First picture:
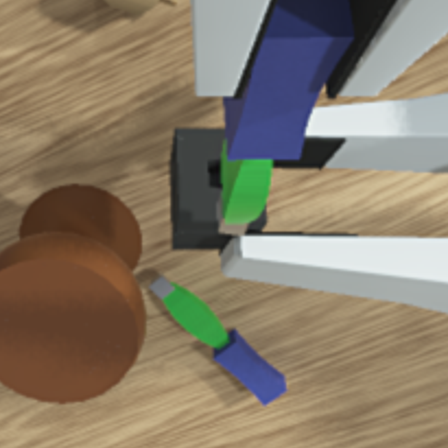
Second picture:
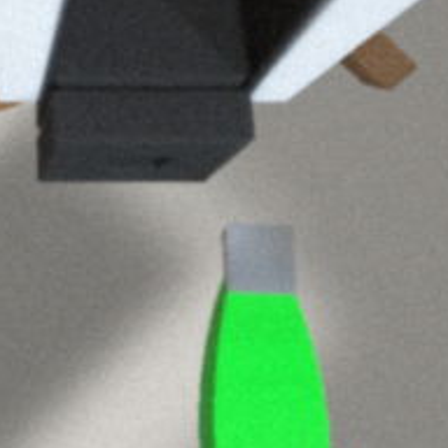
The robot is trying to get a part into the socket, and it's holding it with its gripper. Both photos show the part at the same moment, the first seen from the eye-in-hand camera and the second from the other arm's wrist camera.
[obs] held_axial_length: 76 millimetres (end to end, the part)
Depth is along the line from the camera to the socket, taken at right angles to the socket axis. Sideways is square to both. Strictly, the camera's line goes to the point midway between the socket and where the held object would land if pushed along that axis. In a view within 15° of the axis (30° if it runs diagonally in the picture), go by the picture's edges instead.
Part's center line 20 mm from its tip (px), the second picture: (260, 399)
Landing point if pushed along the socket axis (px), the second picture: (246, 163)
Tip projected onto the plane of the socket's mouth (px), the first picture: (225, 230)
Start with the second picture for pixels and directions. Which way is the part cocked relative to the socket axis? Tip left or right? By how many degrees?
Right, 2.5°
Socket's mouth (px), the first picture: (220, 173)
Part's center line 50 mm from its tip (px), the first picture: (266, 100)
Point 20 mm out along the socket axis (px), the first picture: (231, 136)
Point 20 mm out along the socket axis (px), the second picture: (146, 329)
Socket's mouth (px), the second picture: (136, 164)
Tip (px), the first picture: (229, 219)
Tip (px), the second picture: (252, 227)
